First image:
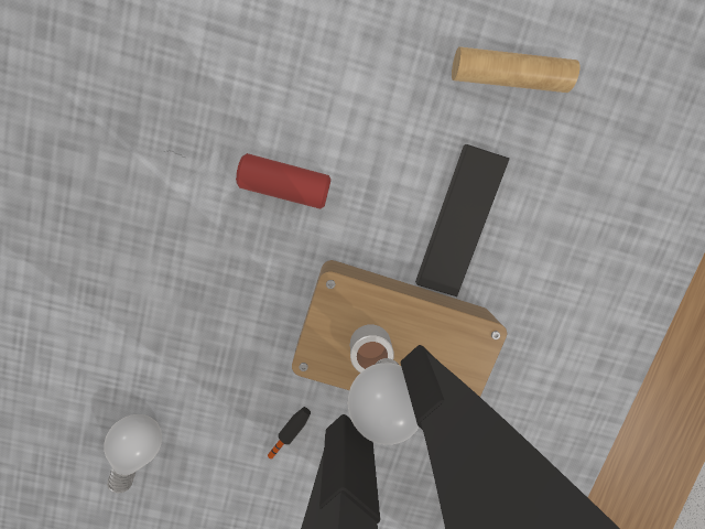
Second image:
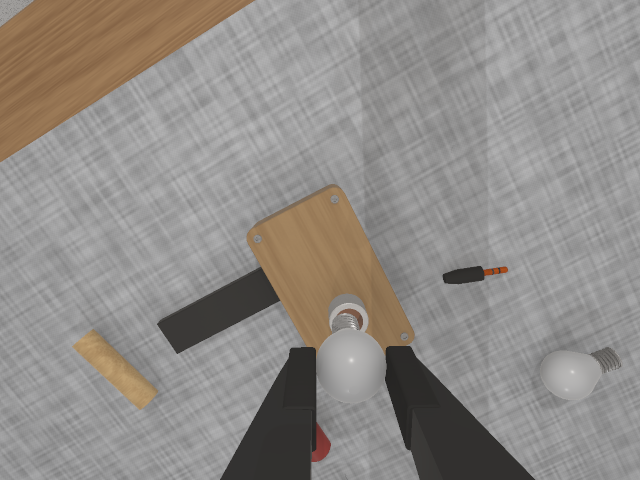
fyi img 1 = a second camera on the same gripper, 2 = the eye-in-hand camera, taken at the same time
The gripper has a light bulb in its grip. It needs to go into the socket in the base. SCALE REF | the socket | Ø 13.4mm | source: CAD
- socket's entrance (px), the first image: (372, 356)
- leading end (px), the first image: (387, 371)
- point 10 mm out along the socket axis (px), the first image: (373, 367)
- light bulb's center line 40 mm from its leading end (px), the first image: (386, 421)
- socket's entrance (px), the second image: (348, 322)
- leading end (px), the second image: (344, 324)
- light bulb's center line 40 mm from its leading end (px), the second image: (354, 389)
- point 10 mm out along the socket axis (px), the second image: (350, 331)
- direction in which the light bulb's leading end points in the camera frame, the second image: [-0.02, -0.35, 0.94]
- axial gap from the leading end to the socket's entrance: 12 mm
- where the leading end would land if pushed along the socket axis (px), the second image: (342, 313)
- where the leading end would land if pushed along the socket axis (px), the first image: (384, 358)

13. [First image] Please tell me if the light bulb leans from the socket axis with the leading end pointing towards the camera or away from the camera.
away

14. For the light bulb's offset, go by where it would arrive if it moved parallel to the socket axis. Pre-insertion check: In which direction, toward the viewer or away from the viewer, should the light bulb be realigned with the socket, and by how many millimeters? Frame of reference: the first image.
Toward the viewer, 2 mm

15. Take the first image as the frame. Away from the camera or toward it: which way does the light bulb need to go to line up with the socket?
toward

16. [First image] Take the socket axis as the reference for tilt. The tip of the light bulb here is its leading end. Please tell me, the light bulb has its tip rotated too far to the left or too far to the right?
Too far to the right.
